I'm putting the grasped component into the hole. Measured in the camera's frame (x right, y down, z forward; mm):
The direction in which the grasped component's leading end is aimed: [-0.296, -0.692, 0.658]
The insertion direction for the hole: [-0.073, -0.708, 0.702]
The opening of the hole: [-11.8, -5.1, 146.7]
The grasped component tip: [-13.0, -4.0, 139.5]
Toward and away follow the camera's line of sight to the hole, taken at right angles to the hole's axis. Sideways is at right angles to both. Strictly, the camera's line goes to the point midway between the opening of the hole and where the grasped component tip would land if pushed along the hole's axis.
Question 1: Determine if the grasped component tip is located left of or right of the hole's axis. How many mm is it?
1.8 mm left
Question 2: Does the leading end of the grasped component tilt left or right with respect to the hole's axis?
left
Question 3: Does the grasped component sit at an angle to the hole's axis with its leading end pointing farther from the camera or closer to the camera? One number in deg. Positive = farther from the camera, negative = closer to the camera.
0
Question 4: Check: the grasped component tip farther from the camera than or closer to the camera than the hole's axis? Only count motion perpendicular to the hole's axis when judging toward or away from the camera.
closer
